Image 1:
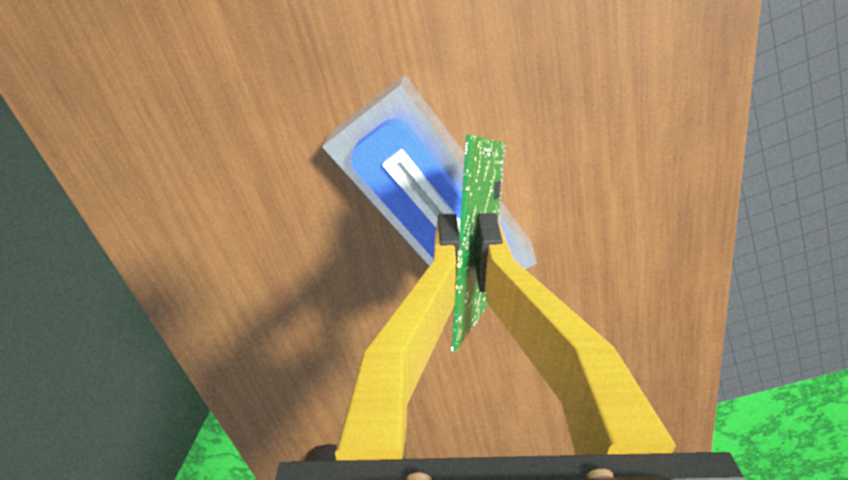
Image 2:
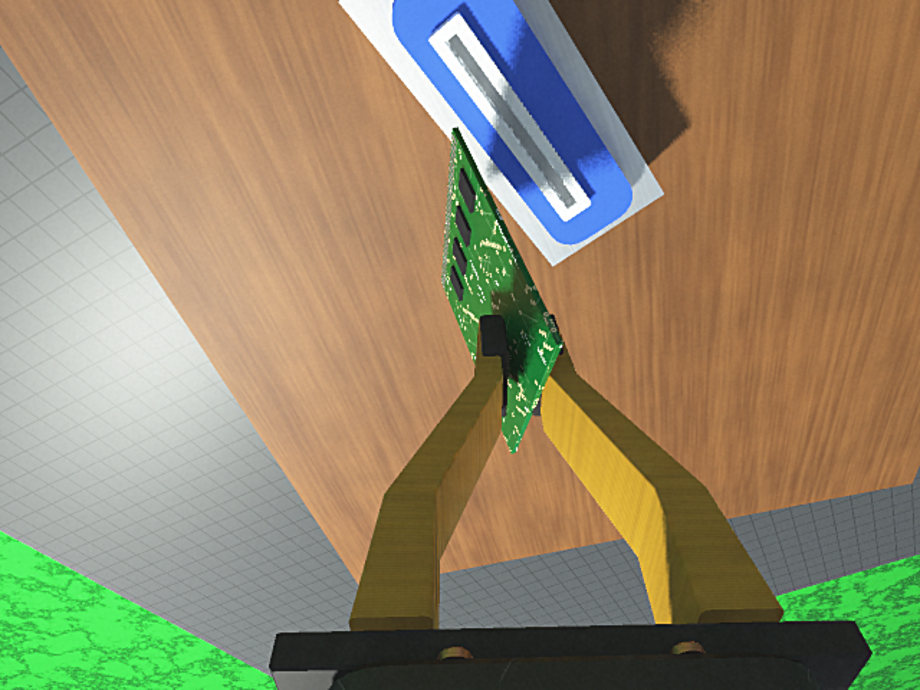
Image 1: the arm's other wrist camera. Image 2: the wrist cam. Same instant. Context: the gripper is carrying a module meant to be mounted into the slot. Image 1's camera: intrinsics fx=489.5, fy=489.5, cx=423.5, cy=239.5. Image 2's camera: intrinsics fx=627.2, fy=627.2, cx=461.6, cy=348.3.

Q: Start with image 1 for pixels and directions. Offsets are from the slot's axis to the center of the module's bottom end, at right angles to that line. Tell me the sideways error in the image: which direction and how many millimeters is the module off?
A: Right, 26.5 mm

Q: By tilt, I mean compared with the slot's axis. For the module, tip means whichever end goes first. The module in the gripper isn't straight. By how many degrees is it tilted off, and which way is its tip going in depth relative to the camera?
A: 23°, tip away from the camera

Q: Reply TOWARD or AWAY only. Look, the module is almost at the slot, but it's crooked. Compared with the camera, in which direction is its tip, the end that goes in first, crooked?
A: AWAY

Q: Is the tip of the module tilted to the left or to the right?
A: The tip is tilted to the right.

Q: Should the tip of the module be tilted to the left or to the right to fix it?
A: The tip should be tilted to the left.

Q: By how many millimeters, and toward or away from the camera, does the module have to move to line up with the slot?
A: 11.7 mm away from the camera.

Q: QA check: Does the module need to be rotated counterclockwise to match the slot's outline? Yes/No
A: Yes
